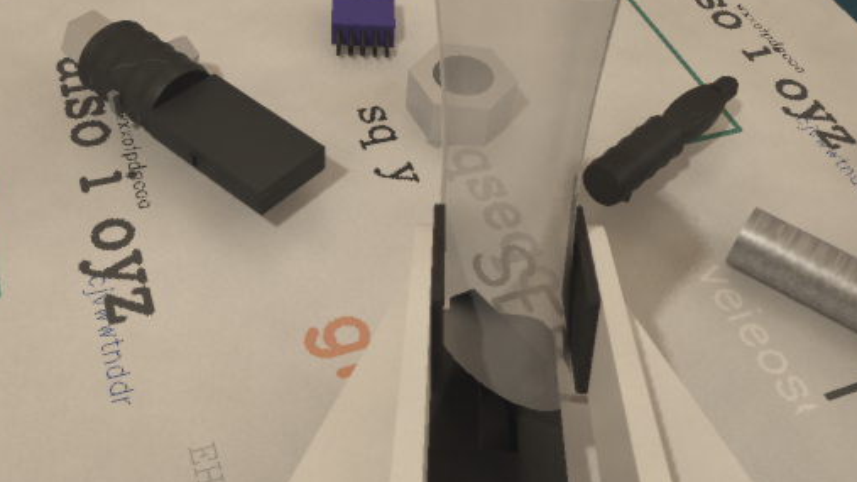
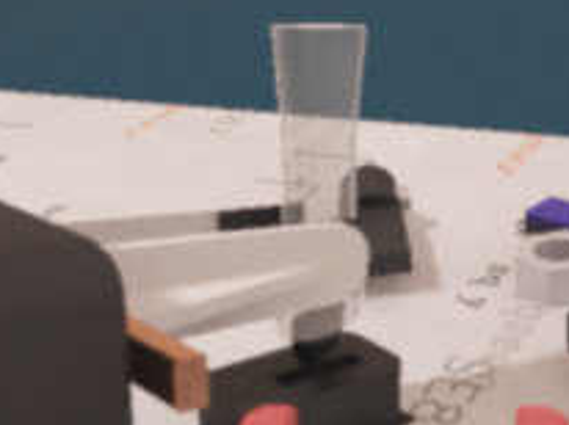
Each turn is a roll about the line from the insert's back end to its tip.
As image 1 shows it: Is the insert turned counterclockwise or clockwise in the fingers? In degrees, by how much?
31.9° counterclockwise
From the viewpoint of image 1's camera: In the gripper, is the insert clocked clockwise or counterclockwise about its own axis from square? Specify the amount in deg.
31.9° counterclockwise
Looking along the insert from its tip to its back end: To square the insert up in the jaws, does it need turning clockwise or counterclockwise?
Counterclockwise
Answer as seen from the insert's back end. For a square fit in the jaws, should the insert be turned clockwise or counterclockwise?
Clockwise
